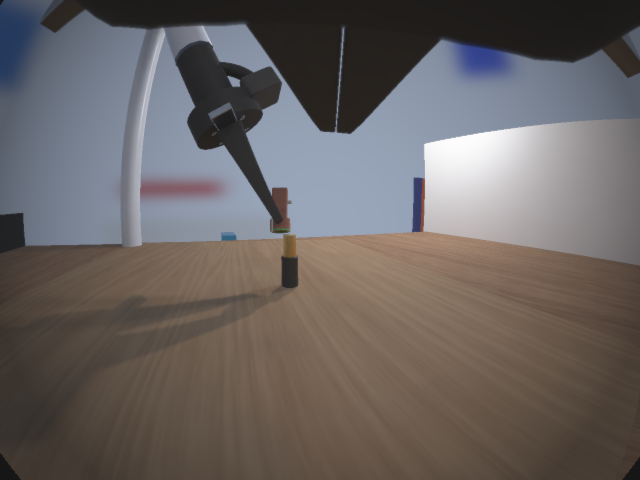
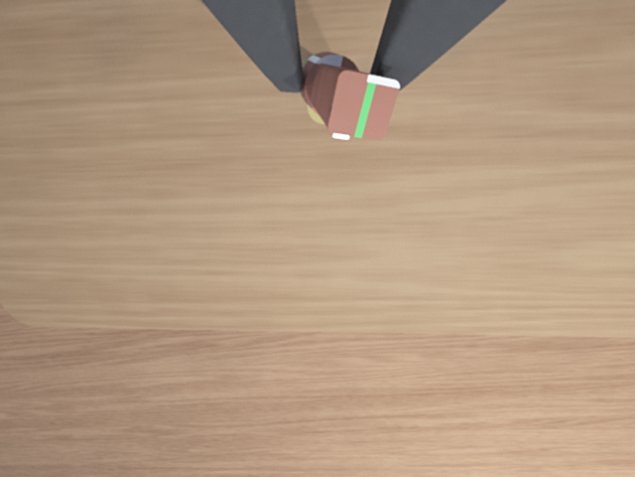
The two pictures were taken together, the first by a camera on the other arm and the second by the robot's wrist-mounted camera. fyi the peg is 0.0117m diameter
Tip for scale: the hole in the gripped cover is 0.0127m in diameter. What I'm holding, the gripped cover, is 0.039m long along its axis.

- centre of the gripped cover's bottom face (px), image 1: (280, 231)
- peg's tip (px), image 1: (289, 234)
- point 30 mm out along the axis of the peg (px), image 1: (289, 201)
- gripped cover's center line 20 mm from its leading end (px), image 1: (280, 210)
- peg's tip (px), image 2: (324, 107)
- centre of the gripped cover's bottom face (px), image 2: (324, 82)
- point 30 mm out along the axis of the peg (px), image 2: (319, 128)
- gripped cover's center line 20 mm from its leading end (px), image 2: (341, 93)
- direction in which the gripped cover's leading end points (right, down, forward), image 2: [-0.20, -0.53, 0.82]
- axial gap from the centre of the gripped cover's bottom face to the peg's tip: 2.5 mm
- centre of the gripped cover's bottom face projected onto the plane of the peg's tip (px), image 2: (325, 81)
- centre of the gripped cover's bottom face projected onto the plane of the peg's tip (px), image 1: (280, 234)
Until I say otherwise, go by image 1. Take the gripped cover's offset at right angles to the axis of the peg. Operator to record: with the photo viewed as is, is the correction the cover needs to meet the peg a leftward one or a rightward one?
Rightward
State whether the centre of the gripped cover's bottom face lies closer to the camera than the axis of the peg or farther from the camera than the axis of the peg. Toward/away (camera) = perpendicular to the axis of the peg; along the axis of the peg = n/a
closer
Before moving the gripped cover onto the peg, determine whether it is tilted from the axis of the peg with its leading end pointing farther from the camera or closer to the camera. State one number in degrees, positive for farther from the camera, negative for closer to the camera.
-16
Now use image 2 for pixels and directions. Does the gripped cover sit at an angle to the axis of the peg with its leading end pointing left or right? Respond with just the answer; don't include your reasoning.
left
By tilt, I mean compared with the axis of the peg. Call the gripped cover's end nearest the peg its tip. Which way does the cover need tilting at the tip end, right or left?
Right
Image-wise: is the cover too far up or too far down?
Too far up
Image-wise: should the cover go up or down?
Down
